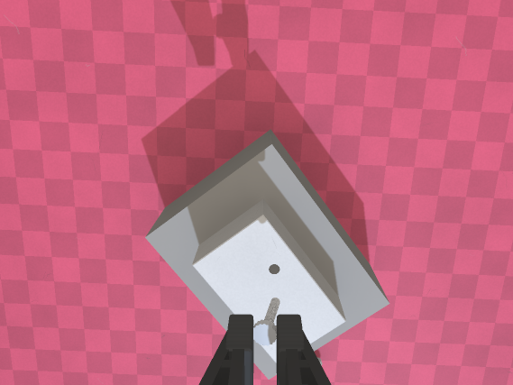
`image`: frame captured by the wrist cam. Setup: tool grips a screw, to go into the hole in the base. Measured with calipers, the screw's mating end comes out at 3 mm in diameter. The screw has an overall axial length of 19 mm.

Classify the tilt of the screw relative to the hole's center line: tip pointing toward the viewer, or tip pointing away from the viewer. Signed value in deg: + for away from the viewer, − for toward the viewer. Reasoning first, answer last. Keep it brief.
Tip at x=275, y=301
10 mm back along its center line: x=270, y=317
If it were straight, that would be at x=276, y=317
The difference has a component of 0.5 px away from the viewer
At about 2.97 px/mm, that's 0.5 / 2.97 = 0.2 mm
Its back end leans asin(0.2 / 10) = 1° that way, so its tip points toward the viewer
Final answer: -1

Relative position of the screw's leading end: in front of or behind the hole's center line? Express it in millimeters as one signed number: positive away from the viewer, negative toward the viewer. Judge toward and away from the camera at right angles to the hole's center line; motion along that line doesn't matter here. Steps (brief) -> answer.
Tip at x=275, y=301, hole at x=274, y=269
Gap along the axis ≈ 23.4 mm
Pushed straight in, it lands at x=274, y=270
Its miss has a component of 1.6 px away from the viewer
Scale that way ≈ 2.53 px/mm
Offset = 1.6 / 2.53 = 0.6 mm
Final answer: 0.6

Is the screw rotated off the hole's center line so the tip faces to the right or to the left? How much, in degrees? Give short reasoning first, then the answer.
Tip at x=275, y=301
10 mm back along its center line: x=270, y=317
If it were straight, that would be at x=276, y=317
The difference has a component of 6.3 px to the left
At about 3.35 px/mm, that's 6.3 / 3.35 = 1.9 mm
Its back end leans asin(1.9 / 10) = 11° that way, so its tip points to the right
Final answer: right, 11 degrees

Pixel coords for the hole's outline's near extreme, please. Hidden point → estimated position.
x=274, y=264

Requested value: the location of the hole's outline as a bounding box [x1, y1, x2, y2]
[268, 264, 279, 274]

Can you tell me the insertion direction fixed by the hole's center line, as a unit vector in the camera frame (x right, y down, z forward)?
[0.00, -0.31, 0.95]

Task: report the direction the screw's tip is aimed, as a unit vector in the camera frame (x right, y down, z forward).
[0.19, -0.33, 0.93]

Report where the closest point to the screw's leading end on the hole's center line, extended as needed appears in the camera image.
x=275, y=299
